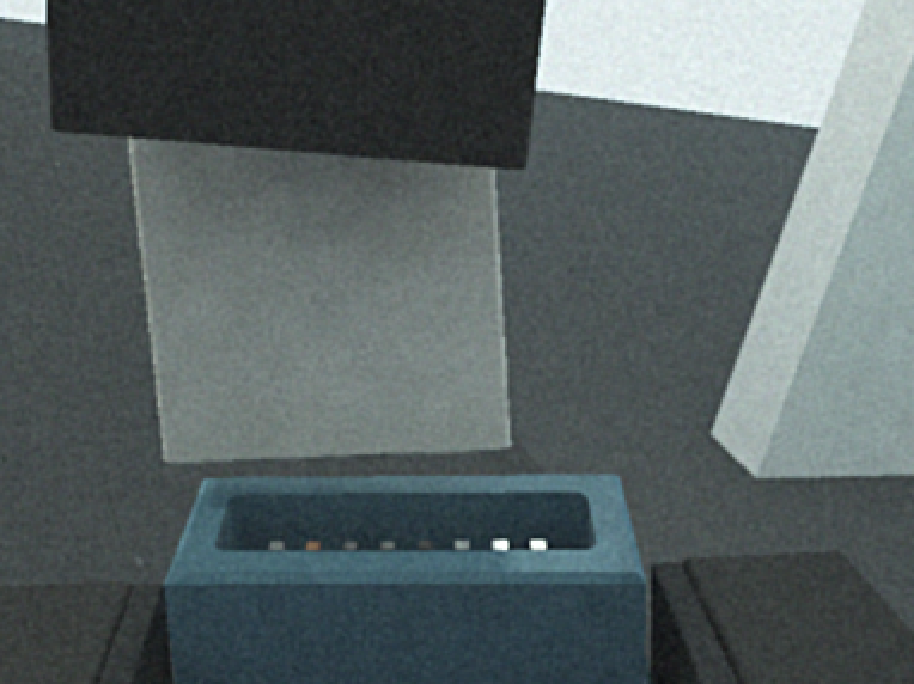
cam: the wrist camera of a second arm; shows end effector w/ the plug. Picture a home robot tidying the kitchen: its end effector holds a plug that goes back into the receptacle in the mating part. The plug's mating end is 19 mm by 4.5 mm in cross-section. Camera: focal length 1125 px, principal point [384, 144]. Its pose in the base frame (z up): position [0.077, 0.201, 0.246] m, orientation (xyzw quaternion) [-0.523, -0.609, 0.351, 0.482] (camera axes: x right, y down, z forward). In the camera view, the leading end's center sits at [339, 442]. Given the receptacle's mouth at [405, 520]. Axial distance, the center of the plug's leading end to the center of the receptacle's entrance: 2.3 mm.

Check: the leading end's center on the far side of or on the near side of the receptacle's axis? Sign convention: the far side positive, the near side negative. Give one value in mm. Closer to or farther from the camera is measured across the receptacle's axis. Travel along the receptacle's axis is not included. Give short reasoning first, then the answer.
Leading end at [339, 442], receptacle at [405, 520]
Gap along the axis ≈ 2.3 mm
Pushed straight in, it lands at [341, 478]
Its miss has a component of 45.8 px to the far side
Scale that way ≈ 10.45 px/mm
Offset = 45.8 / 10.45 = 4.4 mm
Final answer: 4.4

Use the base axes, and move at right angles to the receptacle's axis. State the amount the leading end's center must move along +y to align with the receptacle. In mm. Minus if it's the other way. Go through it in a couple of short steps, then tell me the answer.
Move right ≈ 3.3 mm, along [-0.03, 0.96, 0.26]
Move to the far side ≈ -4.4 mm, along [-1.00, -0.02, -0.04]
y: 3.3 × 0.96 + -4.4 × -0.02 = 3.3 mm
Final answer: 3.3

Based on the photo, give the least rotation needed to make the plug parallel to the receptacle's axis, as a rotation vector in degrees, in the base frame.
[-1, 6, 2]

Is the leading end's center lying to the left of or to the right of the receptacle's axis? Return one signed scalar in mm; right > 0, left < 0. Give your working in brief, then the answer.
Leading end at [339, 442], receptacle at [405, 520]
Gap along the axis ≈ 2.3 mm
Pushed straight in, it lands at [341, 478]
Its miss has a component of 60.9 px left
Scale that way ≈ 18.23 px/mm
Offset = 60.9 / 18.23 = 3.3 mm
Final answer: -3.3

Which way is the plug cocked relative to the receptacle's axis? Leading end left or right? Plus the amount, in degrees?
right, 1°

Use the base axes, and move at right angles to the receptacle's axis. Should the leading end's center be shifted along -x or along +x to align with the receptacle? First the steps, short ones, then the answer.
Move right ≈ 3.3 mm, along [-0.03, 0.96, 0.26]
Move to the far side ≈ -4.4 mm, along [-1.00, -0.02, -0.04]
x: 3.3 × -0.03 + -4.4 × -1.0 = 4.3 mm
Final answer: +x

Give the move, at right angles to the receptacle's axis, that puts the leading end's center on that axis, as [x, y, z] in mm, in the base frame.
[4.3, 3.3, 1.0]

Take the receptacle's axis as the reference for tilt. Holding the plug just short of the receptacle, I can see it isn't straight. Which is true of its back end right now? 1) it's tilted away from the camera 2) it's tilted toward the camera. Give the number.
1

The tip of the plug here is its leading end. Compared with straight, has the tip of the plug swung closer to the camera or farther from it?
closer

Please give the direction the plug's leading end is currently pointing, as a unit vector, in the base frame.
[0.13, 0.29, -0.95]
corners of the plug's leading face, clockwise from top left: [183, 432], [507, 418], [511, 453], [163, 467]
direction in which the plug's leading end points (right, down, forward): [0.07, 0.98, 0.17]
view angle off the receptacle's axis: 56°
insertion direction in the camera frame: [0.05, 0.96, 0.27]
